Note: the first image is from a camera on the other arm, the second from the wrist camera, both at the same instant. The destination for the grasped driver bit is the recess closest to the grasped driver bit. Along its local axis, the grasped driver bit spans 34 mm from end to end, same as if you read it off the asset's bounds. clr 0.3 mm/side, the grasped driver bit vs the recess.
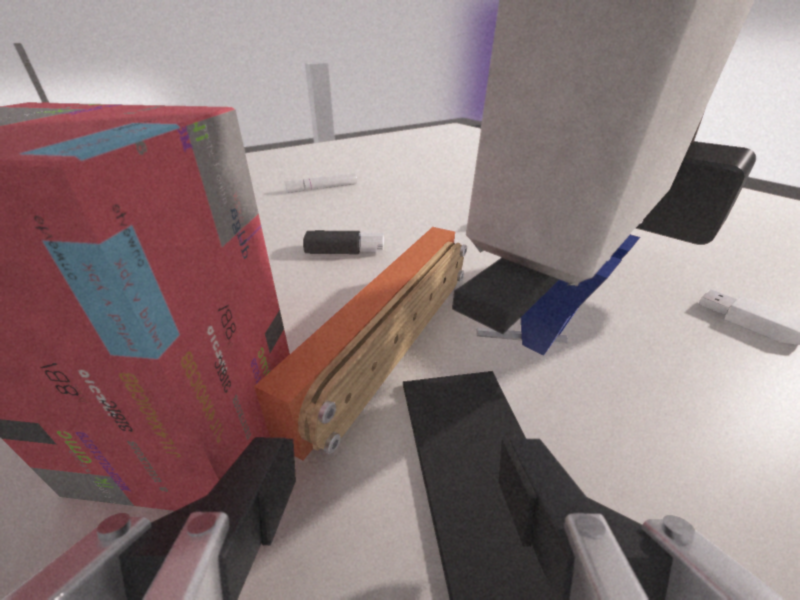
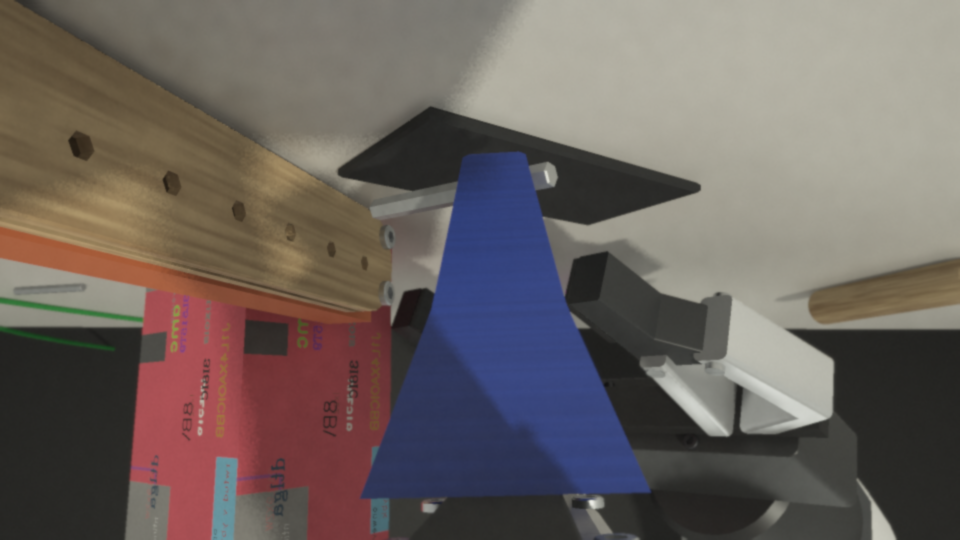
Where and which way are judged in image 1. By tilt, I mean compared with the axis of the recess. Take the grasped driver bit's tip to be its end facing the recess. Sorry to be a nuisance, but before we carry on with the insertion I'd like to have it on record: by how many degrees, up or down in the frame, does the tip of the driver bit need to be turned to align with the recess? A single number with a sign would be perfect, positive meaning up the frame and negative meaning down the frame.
+12.9°
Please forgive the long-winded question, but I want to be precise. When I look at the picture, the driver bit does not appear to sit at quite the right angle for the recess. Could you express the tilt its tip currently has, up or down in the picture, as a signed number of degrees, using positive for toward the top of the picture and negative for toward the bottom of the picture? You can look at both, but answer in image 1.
-12.9°
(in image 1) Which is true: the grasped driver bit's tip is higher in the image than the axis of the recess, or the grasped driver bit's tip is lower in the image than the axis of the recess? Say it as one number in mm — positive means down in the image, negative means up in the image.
-1.7
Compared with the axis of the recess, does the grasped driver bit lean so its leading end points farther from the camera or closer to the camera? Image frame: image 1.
Closer
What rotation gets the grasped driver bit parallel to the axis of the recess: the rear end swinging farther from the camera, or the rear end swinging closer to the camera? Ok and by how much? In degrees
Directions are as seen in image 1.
Closer, 13.5°
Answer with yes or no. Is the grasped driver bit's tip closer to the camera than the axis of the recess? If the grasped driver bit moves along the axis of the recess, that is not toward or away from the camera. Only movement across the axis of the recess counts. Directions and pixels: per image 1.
Yes
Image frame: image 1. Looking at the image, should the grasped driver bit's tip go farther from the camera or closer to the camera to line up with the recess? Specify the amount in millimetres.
Farther, 1.7 mm
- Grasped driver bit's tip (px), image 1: (476, 331)
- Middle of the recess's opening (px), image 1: (414, 316)
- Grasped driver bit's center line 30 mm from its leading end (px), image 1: (557, 339)
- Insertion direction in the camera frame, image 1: [-0.88, -0.27, 0.38]
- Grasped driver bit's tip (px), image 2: (376, 210)
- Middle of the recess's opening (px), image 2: (239, 211)
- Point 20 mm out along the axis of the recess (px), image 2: (339, 200)
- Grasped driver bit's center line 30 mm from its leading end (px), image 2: (530, 178)
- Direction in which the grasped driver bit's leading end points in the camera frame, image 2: [-0.81, 0.10, 0.57]
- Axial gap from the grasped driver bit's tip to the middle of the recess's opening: 26.9 mm
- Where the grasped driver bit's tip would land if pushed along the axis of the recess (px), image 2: (238, 224)
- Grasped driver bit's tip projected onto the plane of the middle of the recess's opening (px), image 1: (414, 312)
